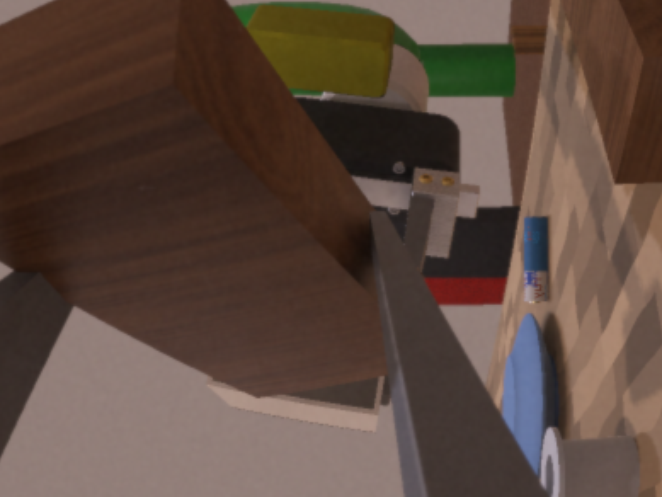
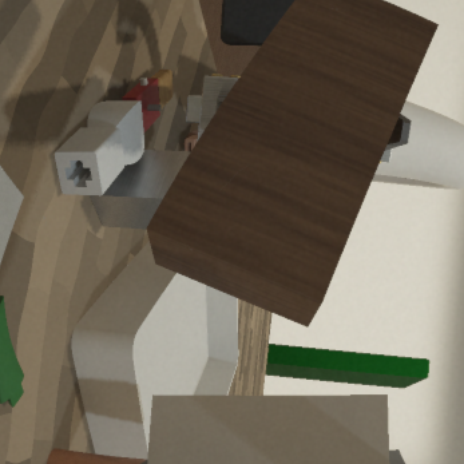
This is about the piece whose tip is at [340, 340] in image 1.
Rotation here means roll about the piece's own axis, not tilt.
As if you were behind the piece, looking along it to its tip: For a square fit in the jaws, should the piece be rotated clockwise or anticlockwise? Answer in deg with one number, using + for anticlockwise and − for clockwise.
-2
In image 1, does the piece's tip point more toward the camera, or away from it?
Away
